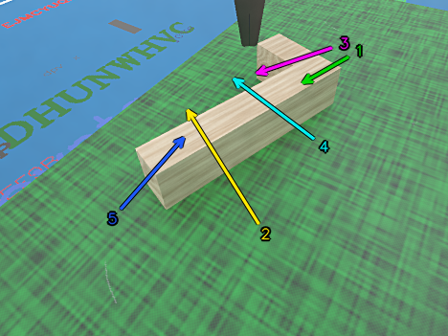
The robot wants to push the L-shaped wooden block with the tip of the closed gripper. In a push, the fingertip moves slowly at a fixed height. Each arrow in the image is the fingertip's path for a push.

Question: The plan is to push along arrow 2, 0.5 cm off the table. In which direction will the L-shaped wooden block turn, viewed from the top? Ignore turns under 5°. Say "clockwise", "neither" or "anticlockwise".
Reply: clockwise
